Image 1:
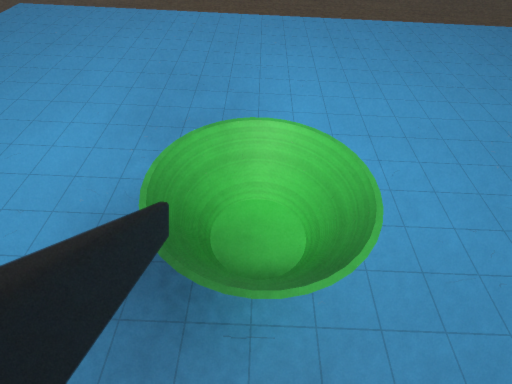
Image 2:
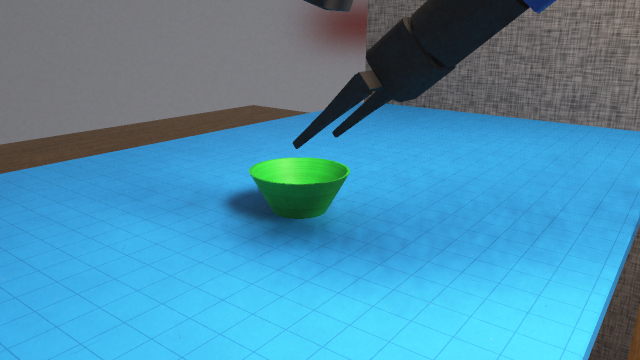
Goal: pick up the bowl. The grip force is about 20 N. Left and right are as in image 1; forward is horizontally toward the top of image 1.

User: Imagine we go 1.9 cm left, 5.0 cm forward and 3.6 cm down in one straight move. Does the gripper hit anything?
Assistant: No
